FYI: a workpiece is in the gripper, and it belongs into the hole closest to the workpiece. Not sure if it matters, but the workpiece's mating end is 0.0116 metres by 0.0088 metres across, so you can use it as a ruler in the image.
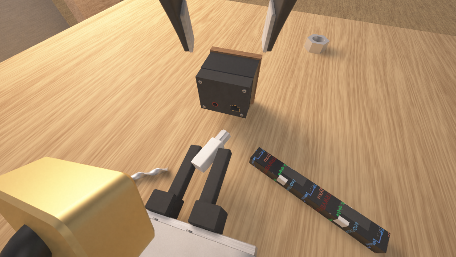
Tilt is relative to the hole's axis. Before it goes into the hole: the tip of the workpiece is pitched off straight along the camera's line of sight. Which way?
Toward the lens
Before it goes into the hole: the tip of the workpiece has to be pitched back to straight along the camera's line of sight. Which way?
Away from the lens
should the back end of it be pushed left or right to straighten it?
right
